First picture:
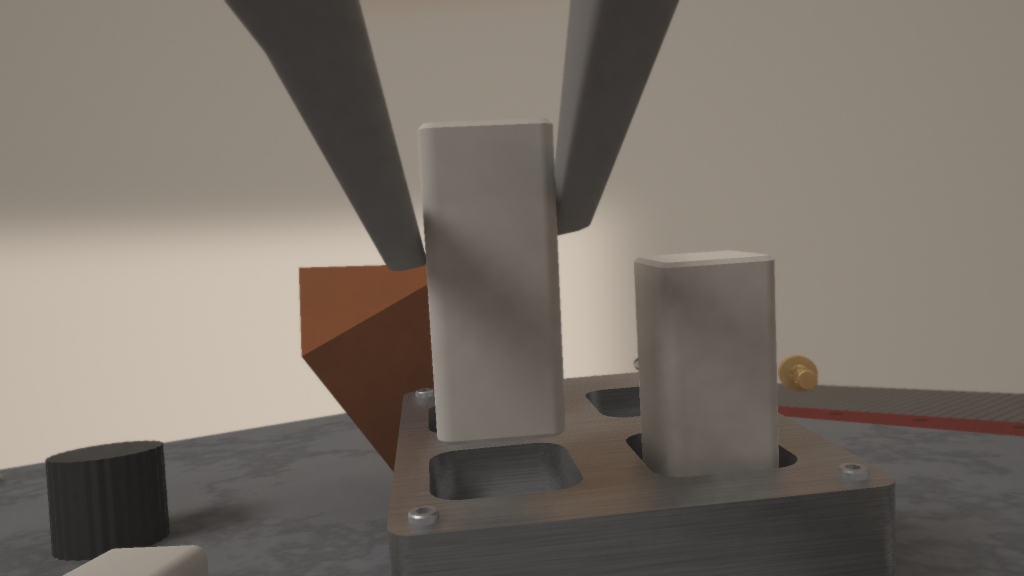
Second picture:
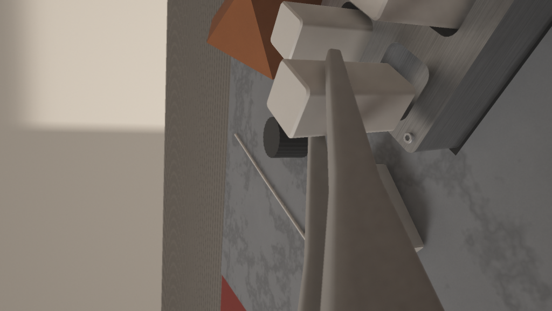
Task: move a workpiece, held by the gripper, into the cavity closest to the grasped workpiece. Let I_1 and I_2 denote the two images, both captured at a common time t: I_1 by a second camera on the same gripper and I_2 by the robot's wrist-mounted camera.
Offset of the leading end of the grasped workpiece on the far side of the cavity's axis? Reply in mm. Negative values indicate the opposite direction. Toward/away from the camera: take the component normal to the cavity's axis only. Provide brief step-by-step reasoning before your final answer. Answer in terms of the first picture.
The first picture: tip at (497, 424), cavity at (502, 468)
The second picture: tip at (390, 97), cavity at (397, 81)
Let g be the gap along the axis, d the offset away from the first picture's camera, and s the offset to the right in the first picture
s ≈ -0.3 mm
In the first picture it looks 7.2 mm out along the axis: 0.94 g + 0.33 d = 7.2
In the second picture it looks 5.9 mm across the axis (down is positive): -0.6 d - 0.8 s = 5.9
Solving: g = 11.0 mm, d = -9.4 mm
=> -9.4
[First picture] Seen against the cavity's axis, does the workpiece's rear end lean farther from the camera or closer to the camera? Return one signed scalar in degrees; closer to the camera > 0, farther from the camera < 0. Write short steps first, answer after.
If it were straight, the workpiece would be seen about 74° from end-on
It's seen about 74° from end-on
Its rear end leans 74 - 74 = 0°
=> 0
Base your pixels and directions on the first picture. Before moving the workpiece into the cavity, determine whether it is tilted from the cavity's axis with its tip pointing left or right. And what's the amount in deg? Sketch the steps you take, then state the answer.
Tip at (497, 424)
30 mm back along its center line: (487, 242)
If it were straight, that would be at (485, 242)
The difference has a component of 2.2 px right
At about 6.24 px/mm, that's 2.2 / 6.24 = 0.4 mm
Its rear end leans asin(0.4 / 30) = 1° that way, so its tip points left
=> Left, 1°
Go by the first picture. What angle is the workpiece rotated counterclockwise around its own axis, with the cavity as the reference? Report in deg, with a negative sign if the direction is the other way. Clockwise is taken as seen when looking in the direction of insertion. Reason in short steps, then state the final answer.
Across its tip, its midline runs from (441, 428) to (552, 419)
Matched to the cavity, that would run from (441, 428) to (552, 419)
So it's rolled about 0°
=> 0
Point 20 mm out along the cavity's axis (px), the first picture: (494, 358)
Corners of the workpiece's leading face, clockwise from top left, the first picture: (440, 413), (544, 405), (562, 436), (443, 446)
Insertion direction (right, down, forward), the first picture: [0.06, 0.99, 0.11]
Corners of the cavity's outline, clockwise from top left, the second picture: (392, 37), (433, 71), (401, 126), (366, 90)
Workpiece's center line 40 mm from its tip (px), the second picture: (305, 98)
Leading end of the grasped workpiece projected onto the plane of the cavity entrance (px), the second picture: (409, 96)
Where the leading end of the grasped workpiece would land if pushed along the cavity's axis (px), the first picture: (501, 487)
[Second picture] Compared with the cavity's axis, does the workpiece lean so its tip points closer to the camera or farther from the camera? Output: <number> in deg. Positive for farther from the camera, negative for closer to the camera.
1
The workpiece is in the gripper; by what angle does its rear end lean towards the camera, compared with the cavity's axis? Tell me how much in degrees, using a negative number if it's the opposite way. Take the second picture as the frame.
1
